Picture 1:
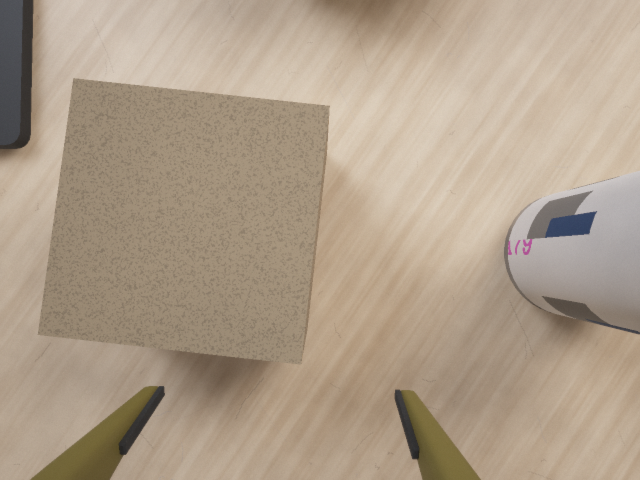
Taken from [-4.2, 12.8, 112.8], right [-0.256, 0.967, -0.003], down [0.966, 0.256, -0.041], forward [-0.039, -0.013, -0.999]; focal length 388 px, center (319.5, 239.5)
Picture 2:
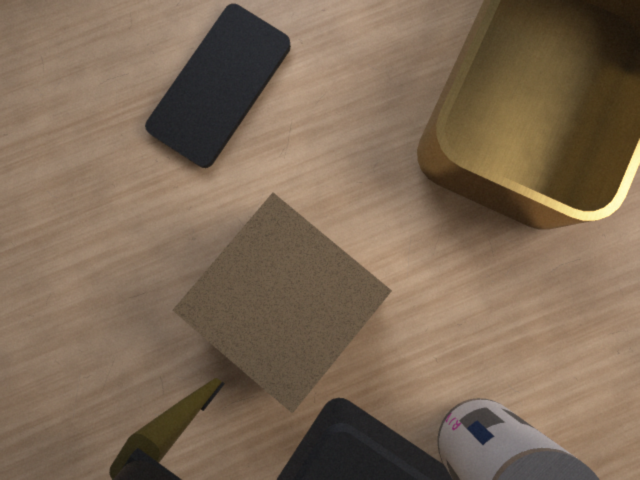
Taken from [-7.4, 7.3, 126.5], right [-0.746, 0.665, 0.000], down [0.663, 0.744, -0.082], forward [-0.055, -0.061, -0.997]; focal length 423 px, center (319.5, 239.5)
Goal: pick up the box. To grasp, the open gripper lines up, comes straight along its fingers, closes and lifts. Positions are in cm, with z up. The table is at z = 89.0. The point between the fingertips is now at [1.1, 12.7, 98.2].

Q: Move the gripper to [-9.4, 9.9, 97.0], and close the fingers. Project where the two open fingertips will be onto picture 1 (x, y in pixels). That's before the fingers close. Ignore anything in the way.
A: [181, 114] and [386, 116]

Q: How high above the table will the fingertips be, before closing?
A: 8.0 cm

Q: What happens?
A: The fingers miss it, and close on air.
